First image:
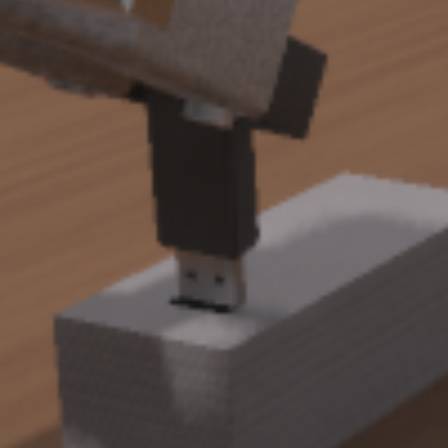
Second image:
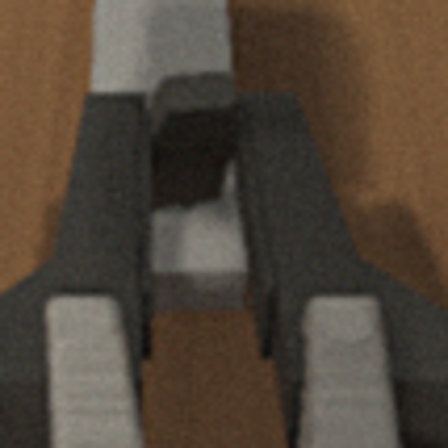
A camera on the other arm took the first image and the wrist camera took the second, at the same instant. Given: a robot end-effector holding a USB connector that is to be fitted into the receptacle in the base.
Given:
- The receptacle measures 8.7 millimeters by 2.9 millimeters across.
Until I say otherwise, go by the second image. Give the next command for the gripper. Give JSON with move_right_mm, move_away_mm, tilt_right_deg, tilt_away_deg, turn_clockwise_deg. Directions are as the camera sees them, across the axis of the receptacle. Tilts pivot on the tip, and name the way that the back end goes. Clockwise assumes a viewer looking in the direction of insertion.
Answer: {"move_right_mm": -1.6, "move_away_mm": 0.3, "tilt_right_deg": -3, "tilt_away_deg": 5, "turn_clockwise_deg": 6}
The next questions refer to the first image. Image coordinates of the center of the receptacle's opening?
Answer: [202, 305]
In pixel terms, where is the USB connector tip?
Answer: [212, 299]
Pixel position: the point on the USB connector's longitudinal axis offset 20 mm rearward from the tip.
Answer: [201, 137]
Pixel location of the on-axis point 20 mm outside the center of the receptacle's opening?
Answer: [191, 138]
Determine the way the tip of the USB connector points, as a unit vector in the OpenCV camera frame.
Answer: [-0.05, 0.90, 0.44]
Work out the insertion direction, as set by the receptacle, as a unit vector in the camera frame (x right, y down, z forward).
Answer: [-0.03, 0.94, 0.35]
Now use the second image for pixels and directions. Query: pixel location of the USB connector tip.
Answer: [182, 199]
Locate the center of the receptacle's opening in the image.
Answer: [171, 201]
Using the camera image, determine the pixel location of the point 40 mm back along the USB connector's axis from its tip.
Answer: [196, 102]
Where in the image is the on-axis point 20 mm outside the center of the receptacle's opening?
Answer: [167, 146]
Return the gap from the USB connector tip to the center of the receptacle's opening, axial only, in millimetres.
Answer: 1 mm
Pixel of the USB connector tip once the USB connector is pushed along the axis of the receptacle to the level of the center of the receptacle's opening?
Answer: [182, 202]
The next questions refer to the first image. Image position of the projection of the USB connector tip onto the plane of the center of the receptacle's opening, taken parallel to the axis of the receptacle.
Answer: [213, 308]
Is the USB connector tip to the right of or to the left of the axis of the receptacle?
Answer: Right
